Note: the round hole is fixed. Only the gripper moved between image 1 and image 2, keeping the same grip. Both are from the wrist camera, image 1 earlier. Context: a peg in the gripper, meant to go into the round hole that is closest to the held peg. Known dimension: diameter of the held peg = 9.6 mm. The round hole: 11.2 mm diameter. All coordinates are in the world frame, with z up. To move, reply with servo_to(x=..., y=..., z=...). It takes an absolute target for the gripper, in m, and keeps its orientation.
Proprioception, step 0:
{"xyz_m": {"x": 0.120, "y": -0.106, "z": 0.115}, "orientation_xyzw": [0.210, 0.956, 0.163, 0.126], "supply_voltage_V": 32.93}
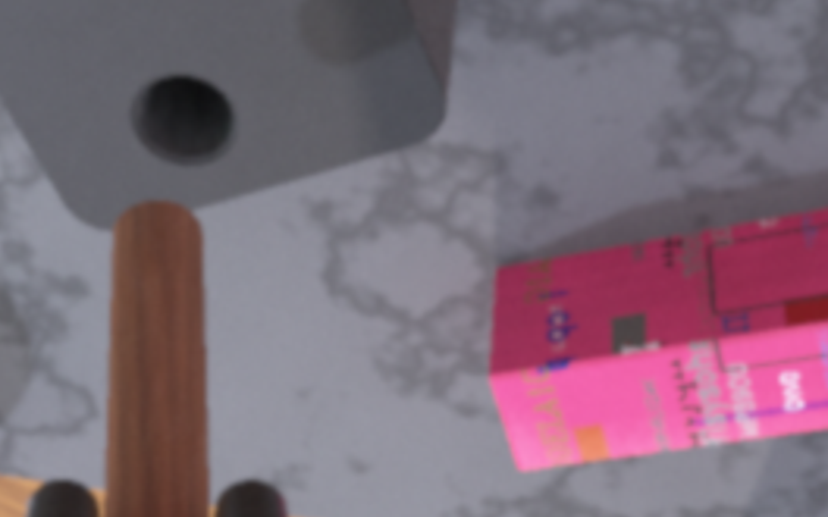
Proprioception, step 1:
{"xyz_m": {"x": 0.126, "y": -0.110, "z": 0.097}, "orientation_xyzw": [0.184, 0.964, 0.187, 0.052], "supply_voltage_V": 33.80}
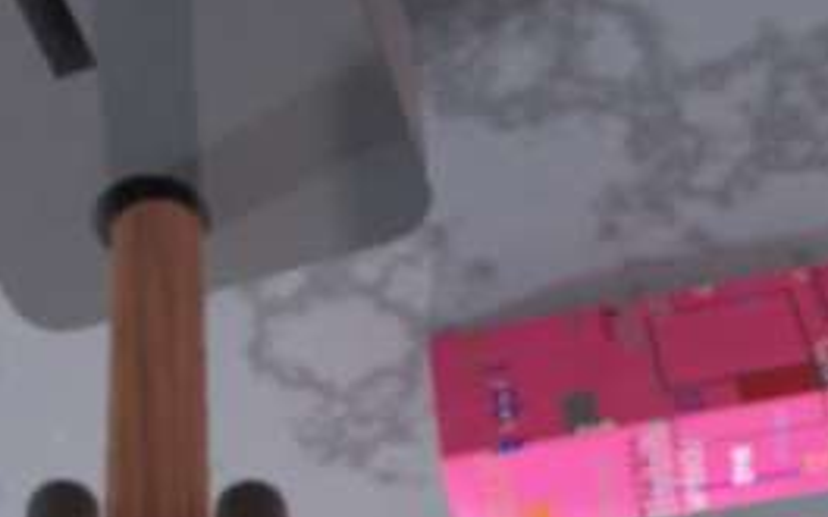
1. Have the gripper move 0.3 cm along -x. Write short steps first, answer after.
Now at {"x": 0.126, "y": -0.110, "z": 0.097}
Move by {"x": -0.003, "y": 0.000, "z": 0.000}
x: 0.126 - 0.003 = 0.123
y: -0.110 + 0.000 = -0.110
z: 0.097 + 0.000 = 0.097
Answer: servo_to(x=0.123, y=-0.110, z=0.097)
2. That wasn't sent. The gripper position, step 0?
{"x": 0.120, "y": -0.106, "z": 0.115}
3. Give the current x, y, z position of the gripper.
{"x": 0.126, "y": -0.110, "z": 0.097}
